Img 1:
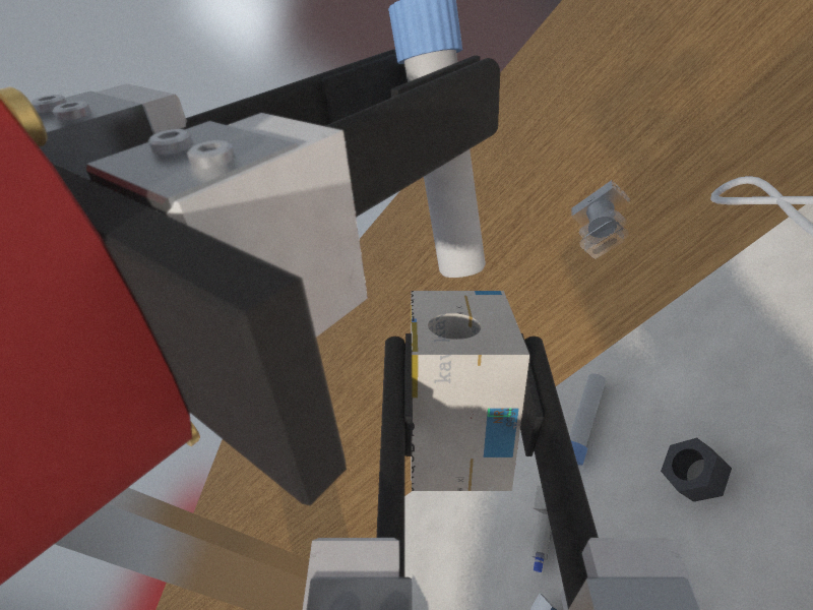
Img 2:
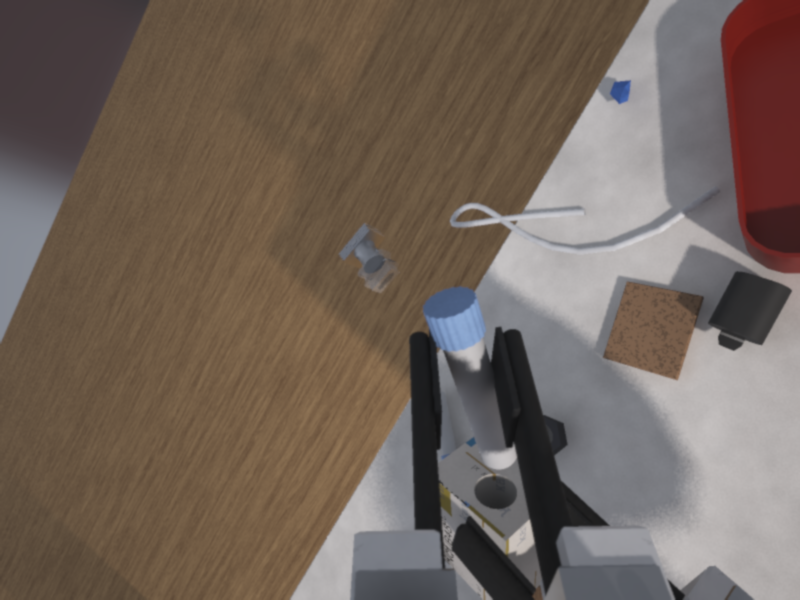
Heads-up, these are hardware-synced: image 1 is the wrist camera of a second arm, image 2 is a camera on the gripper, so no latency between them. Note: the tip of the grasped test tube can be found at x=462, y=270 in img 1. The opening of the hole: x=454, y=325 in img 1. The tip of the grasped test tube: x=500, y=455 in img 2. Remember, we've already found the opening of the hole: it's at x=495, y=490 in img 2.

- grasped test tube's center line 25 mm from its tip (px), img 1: x=447, y=169
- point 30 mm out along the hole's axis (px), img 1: x=459, y=216
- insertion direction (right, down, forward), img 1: [0.00, 0.89, 0.45]
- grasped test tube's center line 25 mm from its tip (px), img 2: x=481, y=399
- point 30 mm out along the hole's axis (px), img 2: x=495, y=424
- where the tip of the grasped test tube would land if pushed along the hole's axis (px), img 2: x=499, y=489
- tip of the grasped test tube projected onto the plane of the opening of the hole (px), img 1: x=459, y=327

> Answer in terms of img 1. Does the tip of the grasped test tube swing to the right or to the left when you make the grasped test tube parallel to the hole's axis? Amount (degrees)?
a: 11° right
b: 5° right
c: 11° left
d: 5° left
c

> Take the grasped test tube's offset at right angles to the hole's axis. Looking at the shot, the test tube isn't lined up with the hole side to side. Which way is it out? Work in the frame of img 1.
Right

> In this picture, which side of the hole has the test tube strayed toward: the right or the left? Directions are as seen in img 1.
It has strayed toward the right.

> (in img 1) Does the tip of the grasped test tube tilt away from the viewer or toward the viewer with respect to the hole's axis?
toward
